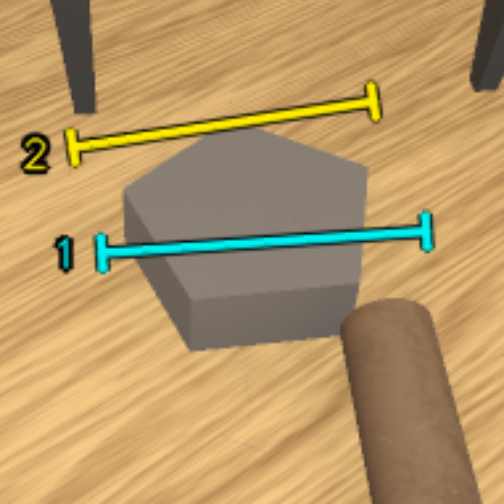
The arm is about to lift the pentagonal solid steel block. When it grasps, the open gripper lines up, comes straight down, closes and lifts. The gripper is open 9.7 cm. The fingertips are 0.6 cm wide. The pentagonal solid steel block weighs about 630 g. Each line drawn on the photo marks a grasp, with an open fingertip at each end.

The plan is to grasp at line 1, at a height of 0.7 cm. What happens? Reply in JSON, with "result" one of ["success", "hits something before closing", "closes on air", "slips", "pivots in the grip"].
{"result": "success"}
